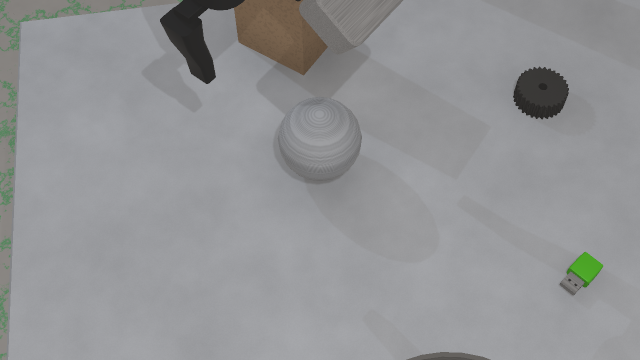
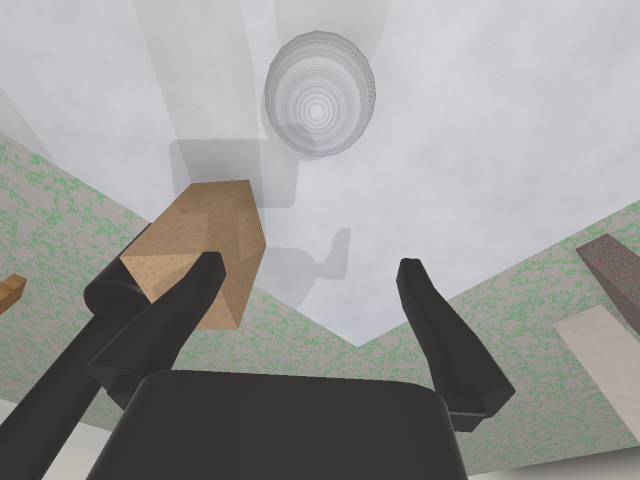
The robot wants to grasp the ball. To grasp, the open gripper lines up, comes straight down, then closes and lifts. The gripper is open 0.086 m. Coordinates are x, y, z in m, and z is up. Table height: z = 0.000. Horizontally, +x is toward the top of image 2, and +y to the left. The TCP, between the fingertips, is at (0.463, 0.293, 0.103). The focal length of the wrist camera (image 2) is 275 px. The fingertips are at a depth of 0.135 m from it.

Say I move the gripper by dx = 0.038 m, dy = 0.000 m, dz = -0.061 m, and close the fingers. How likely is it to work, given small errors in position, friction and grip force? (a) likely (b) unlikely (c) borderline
b

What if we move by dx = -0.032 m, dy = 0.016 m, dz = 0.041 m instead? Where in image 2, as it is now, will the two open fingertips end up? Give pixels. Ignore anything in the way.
(174, 376) and (365, 386)

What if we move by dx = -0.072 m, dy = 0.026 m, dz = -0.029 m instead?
(223, 309) and (338, 314)
